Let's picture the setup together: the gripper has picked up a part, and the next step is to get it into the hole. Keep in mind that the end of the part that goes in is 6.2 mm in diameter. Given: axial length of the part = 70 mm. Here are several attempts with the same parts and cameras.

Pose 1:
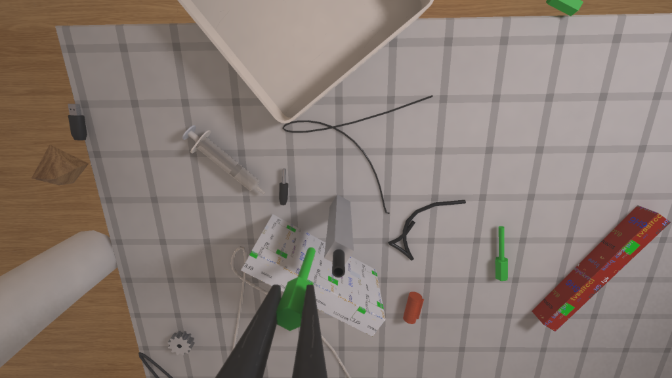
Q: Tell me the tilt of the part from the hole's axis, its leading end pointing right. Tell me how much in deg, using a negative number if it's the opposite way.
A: 4
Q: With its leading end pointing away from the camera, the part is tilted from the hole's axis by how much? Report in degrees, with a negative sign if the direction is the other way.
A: 0
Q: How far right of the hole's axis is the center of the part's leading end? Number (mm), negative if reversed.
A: -21.2
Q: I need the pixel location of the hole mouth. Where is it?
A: (338, 271)

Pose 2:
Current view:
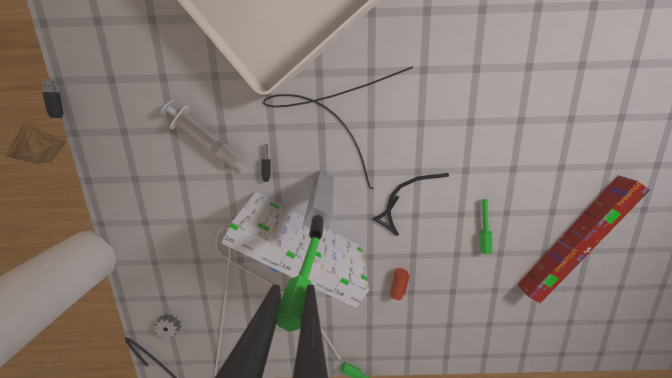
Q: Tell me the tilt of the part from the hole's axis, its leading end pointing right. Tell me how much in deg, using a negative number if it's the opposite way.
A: 6
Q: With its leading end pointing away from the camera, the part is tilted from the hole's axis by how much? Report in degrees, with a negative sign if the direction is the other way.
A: -10
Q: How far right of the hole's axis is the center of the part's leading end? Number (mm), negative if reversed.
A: 0.2
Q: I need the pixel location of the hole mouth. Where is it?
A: (315, 234)
